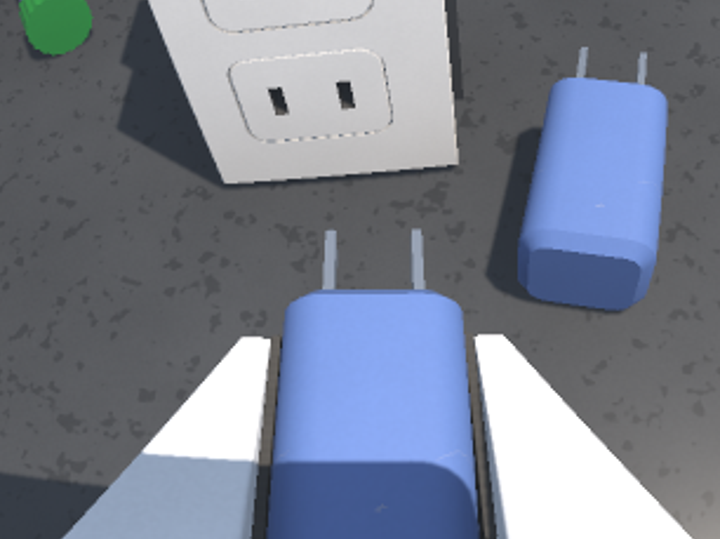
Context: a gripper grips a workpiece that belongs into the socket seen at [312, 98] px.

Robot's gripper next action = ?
Tilt the workpiece's tail end 5° away from the camera, pivoting on its tip. Turn it 7° counterclockwise, as seen from its tail end. Shift the workpiece 11 mm left and 6 mm away from the camera. Then push it straight in.
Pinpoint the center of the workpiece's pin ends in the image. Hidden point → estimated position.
[373, 241]
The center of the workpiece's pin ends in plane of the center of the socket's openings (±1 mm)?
No
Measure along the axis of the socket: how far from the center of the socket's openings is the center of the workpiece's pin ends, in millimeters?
35 mm
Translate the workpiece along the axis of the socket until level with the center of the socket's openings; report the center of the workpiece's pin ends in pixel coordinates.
[371, 77]
